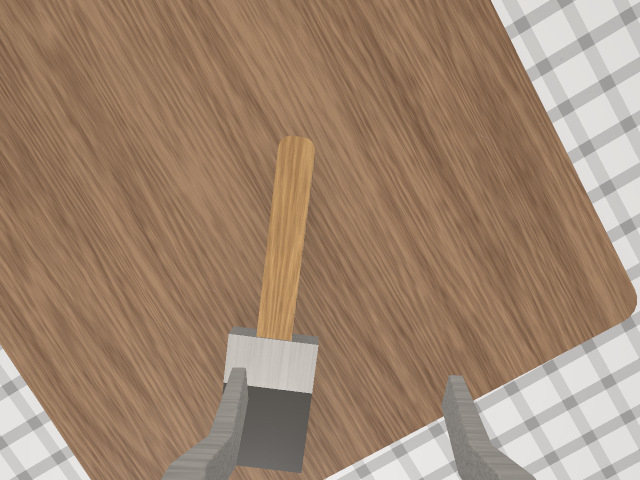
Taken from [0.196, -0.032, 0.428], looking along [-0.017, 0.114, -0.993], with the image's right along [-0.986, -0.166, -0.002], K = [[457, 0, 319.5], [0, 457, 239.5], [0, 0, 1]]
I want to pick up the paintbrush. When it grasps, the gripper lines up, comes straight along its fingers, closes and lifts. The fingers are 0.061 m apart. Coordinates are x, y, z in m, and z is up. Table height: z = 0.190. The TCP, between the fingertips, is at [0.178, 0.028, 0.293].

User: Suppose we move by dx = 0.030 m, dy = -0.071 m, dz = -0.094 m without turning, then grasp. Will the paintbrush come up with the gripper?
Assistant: Yes.

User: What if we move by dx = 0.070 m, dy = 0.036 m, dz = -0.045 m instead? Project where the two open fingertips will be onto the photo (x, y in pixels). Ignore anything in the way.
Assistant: [83, 391] and [231, 397]

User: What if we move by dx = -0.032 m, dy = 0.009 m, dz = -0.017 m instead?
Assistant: [342, 403] and [517, 409]

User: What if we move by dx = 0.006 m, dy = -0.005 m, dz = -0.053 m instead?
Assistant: [254, 316] and [399, 321]
